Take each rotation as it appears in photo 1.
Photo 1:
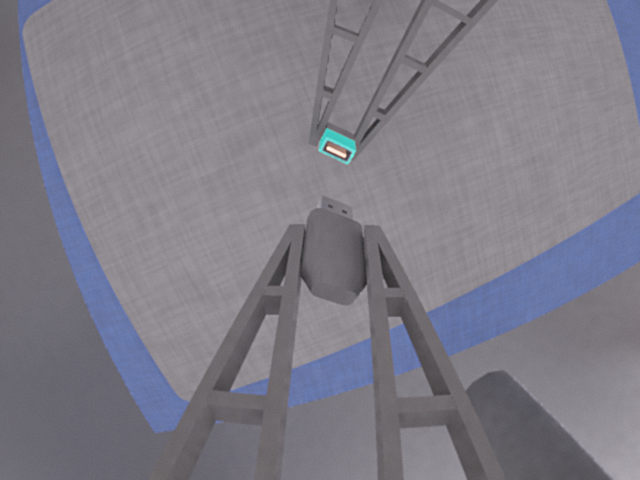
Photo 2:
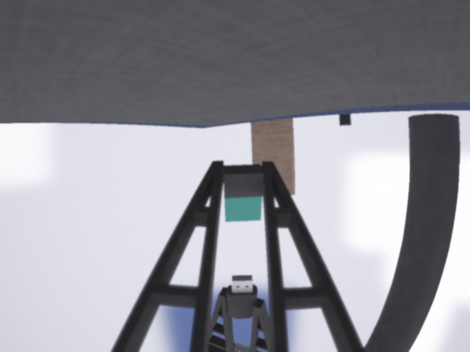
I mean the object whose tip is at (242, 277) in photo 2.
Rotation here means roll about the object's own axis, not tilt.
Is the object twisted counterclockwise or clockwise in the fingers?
clockwise

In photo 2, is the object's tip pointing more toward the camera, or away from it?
toward
